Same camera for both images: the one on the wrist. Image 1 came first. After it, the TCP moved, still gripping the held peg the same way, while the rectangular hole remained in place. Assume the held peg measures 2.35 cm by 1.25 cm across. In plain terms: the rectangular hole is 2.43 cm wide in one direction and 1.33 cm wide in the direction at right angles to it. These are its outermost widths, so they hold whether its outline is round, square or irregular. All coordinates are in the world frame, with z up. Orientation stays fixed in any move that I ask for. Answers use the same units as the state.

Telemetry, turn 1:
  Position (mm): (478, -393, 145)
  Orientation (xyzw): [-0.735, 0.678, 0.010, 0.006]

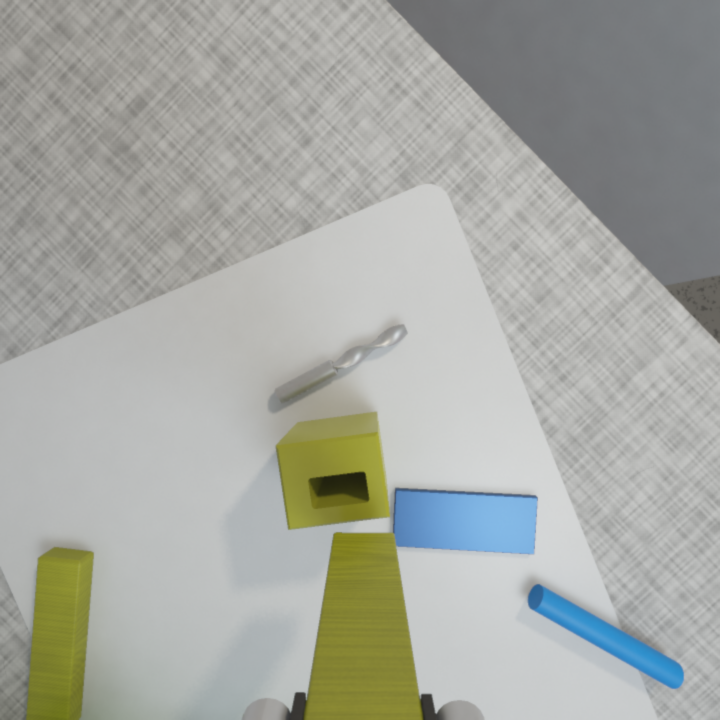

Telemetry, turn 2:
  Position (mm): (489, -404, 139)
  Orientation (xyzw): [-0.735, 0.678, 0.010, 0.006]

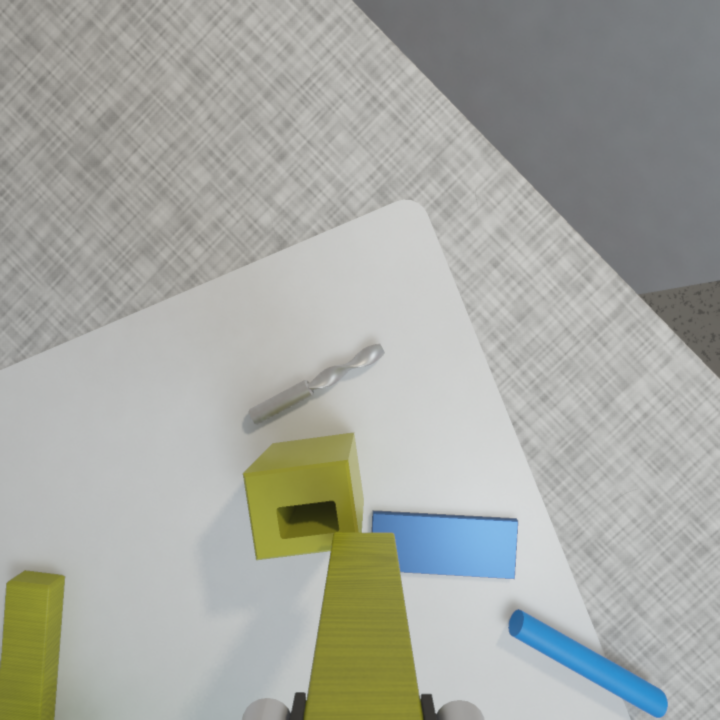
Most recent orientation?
[-0.735, 0.678, 0.010, 0.006]

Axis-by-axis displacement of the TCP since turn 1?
(11, -11, -6)

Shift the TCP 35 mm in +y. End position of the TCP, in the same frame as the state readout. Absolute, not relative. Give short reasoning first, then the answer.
Now at (489, -404, 139)
Move by (0, 35, 0)
x: 489 + 0 = 489
y: -404 + 35 = -369
z: 139 + 0 = 139
Answer: (489, -369, 139)
